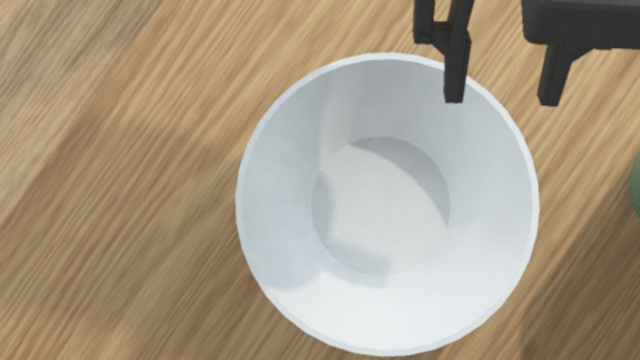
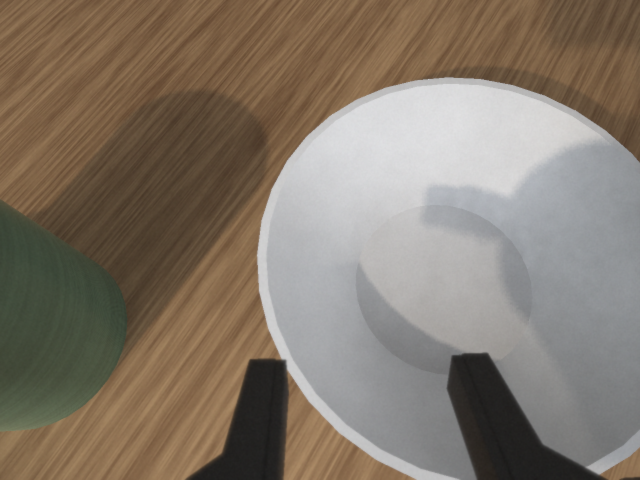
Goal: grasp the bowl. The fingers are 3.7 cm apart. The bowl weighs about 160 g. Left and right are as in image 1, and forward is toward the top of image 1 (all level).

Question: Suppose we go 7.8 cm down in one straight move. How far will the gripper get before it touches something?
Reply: About 5.8 cm
